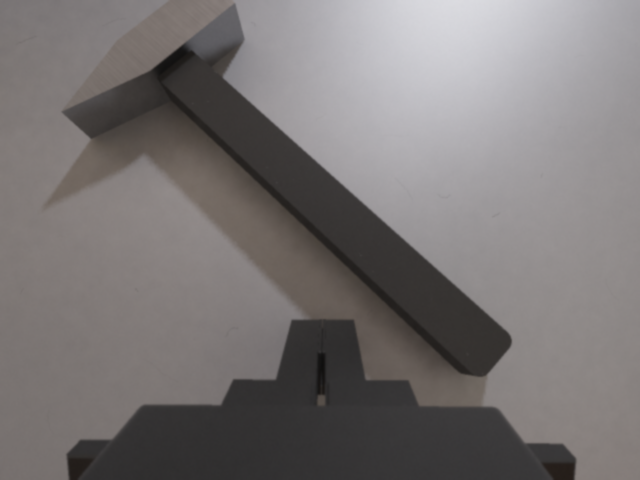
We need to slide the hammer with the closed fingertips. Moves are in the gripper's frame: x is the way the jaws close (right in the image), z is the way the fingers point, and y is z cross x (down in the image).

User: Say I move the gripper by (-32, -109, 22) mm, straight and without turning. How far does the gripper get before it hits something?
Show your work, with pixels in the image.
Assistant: Path of the gripper's tip: (322, 336) to (246, 63)
Height above the table: 13 mm to 35 mm
Nothing is in the way.
Answer: All the way

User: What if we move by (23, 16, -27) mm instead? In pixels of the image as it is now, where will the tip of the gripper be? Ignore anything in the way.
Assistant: (389, 413)

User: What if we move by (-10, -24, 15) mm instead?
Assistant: (298, 269)
